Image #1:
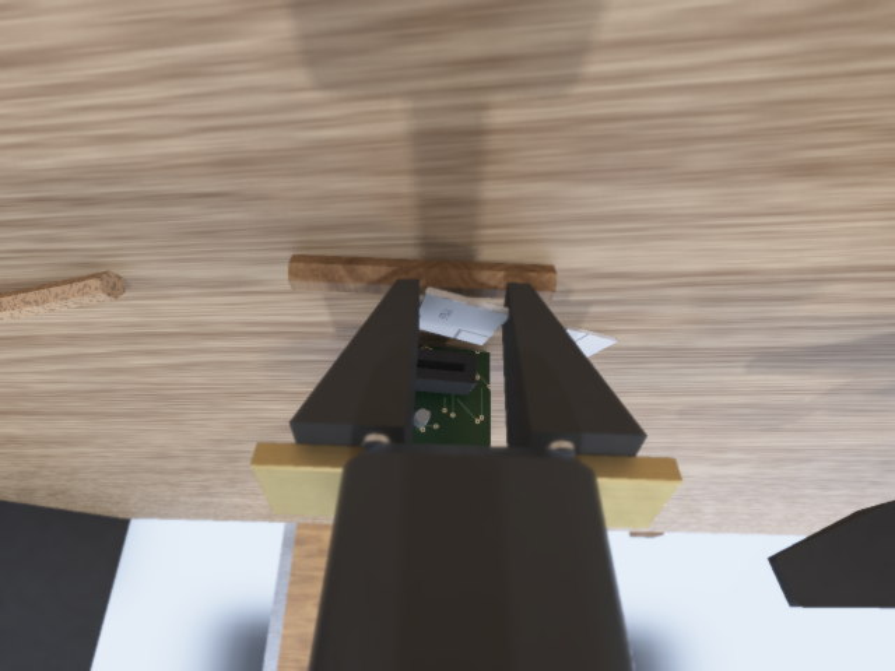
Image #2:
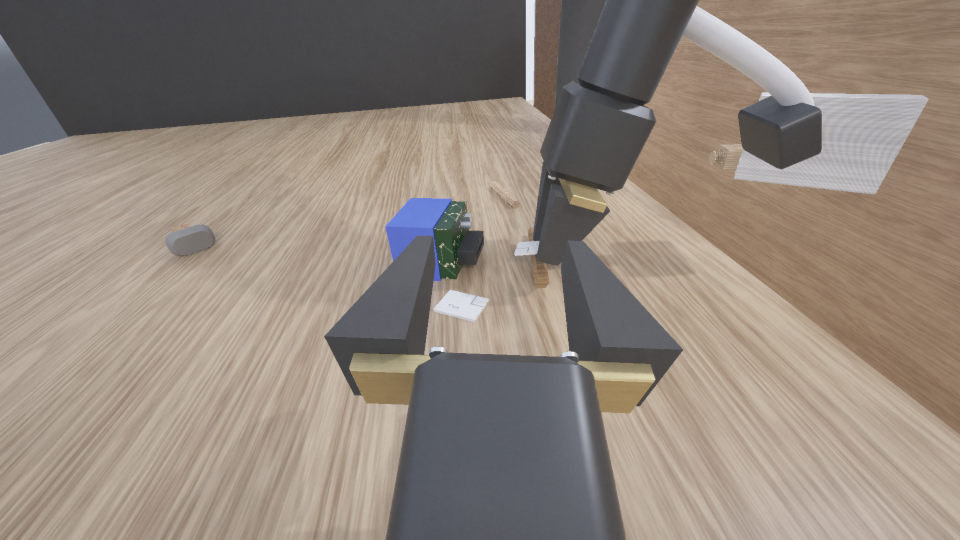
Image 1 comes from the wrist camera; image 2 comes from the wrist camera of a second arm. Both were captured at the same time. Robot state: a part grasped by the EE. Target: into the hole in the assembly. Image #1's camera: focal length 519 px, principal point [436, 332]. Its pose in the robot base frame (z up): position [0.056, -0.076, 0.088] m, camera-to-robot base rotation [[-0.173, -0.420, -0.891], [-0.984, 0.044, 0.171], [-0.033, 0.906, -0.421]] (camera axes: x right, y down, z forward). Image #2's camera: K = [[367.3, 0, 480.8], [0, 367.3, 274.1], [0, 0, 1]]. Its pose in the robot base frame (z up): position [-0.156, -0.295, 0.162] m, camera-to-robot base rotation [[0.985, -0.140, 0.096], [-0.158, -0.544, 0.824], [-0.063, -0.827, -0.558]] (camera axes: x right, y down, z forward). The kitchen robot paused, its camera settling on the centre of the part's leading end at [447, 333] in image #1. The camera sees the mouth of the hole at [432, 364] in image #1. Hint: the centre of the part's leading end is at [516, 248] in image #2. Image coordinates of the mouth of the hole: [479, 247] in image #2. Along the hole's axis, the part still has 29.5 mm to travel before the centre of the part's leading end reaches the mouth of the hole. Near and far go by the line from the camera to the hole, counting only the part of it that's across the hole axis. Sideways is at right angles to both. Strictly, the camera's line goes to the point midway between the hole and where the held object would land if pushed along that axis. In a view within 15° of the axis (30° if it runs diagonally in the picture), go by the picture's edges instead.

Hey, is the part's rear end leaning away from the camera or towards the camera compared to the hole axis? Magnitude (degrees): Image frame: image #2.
4° towards
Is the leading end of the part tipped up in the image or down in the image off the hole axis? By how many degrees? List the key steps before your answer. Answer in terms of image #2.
Leading end at [516, 248]
10 mm back along its center line: [529, 247]
If it were straight, that would be at [529, 249]
The difference has a component of 1.6 px up in the image
At about 1.29 px/mm, that's 1.6 / 1.29 = 1.2 mm
Its rear end leans asin(1.2 / 10) = 7° that way, so its leading end points down in the image
Answer: 7° down
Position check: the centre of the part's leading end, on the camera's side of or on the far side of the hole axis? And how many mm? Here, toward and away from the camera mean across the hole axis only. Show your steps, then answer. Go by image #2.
Image #2: leading end at [516, 248], hole at [479, 247]
Image #1: leading end at [447, 333], hole at [432, 364]
Let g be the gap along the axis, d the offset away from image #2's camera, and s the offset downward in image #2
s ≈ -0.1 mm
In image #2 it looks 28.9 mm out along the axis: 0.98 g + 0.2 d = 28.9
In image #1 it looks 0.0 mm across the axis (right is positive): -0.99 d + 0.15 s = 0.0
Solving: g = 29.5 mm, d = 0.0 mm
Answer: 0.0 mm
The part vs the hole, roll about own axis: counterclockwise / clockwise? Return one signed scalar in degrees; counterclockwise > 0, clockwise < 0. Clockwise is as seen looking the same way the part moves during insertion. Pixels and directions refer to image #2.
-9
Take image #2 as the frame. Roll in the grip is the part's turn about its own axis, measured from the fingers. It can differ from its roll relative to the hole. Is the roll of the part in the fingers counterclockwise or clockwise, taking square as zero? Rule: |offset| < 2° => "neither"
Clockwise
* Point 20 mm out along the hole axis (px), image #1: [442, 344]
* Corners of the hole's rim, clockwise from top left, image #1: [399, 357], [465, 363], [465, 372], [399, 365]
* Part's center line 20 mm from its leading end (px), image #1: [460, 314]
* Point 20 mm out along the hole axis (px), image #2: [504, 248]
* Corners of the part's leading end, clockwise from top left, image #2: [518, 242], [518, 244], [514, 255], [514, 253]
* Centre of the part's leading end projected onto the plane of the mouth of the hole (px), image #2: [479, 247]
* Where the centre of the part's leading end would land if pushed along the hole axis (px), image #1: [432, 364]
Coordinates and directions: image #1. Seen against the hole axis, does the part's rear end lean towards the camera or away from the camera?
Towards
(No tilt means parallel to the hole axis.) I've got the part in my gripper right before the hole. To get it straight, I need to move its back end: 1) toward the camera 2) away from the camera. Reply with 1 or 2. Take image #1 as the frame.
2
